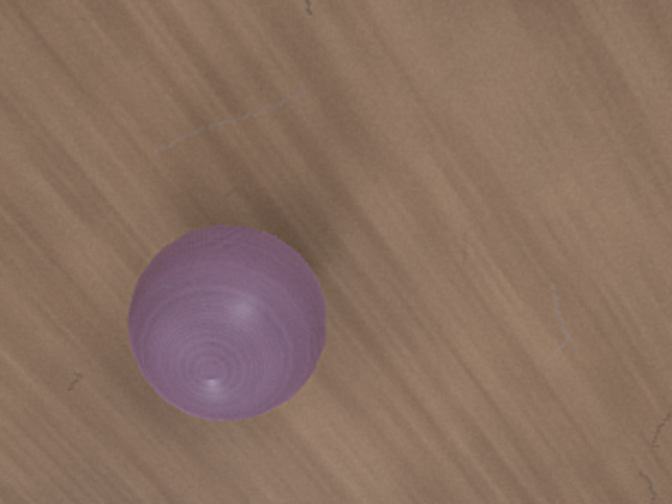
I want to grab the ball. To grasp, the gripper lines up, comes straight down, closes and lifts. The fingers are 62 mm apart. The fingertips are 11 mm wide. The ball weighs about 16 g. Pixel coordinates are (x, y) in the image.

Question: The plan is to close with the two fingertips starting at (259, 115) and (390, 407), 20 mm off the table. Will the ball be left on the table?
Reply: Yes.
